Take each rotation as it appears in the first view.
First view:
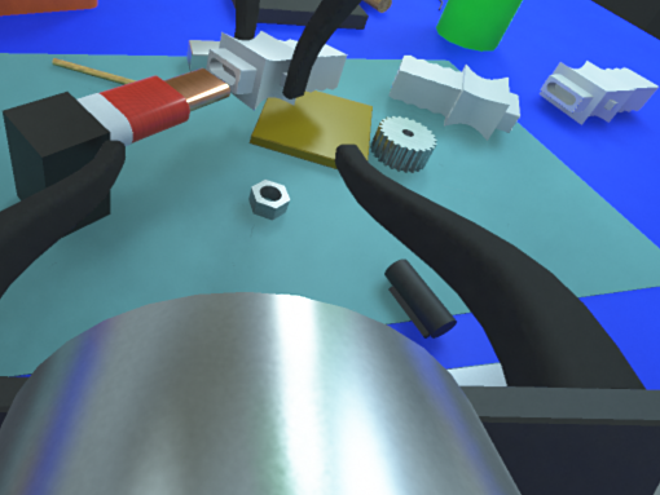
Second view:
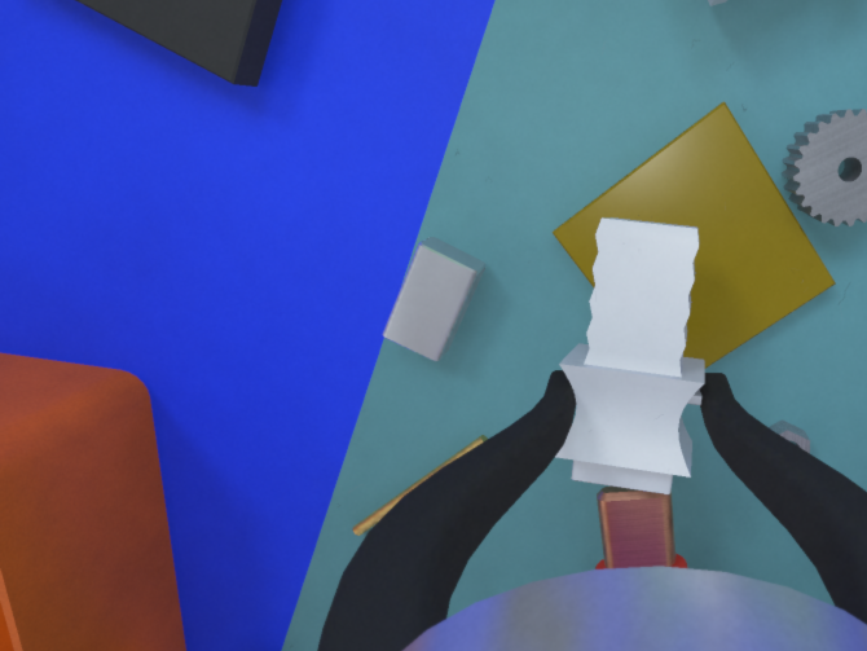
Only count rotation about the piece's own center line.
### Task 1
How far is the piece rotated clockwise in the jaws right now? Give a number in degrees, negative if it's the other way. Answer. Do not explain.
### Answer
-6
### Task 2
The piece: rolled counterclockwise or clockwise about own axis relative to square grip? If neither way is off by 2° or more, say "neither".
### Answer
counterclockwise
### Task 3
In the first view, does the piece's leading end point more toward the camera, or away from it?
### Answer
toward
